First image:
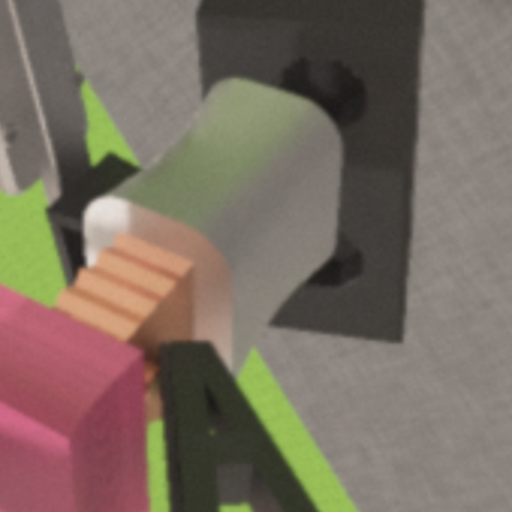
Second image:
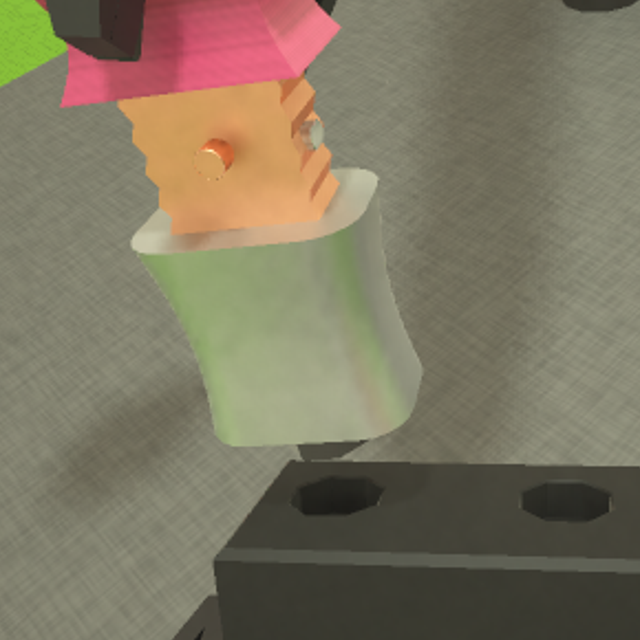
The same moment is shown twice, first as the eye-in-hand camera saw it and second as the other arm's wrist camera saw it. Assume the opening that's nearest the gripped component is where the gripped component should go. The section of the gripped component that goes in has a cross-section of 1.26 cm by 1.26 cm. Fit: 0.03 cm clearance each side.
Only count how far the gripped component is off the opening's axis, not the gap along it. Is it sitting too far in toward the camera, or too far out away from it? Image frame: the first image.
Too far out away from it

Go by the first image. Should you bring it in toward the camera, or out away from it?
In toward the camera

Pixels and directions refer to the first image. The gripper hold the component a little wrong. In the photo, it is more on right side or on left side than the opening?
Left side

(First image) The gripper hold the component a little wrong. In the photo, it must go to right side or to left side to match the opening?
Right side

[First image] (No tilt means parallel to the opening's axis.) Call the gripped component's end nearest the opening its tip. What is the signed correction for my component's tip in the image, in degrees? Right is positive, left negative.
-19°

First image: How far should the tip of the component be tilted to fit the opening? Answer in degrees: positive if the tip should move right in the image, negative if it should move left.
-19°

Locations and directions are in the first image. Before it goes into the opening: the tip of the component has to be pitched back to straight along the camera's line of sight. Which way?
Toward the lens

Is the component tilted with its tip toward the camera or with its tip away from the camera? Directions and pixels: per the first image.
It's tilted 3° with its tip away from the camera.
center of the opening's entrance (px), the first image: (319, 96)
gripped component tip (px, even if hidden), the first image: (291, 150)
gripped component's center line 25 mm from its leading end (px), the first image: (199, 256)
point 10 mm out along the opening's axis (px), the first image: (310, 141)
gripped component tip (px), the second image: (332, 431)
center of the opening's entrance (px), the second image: (336, 494)
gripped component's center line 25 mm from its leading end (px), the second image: (281, 279)
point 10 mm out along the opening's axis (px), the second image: (331, 432)
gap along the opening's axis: 11.2 mm
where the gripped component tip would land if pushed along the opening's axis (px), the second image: (337, 502)
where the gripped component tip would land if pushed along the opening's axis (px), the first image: (302, 98)

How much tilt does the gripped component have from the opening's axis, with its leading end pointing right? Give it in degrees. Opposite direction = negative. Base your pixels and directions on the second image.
11
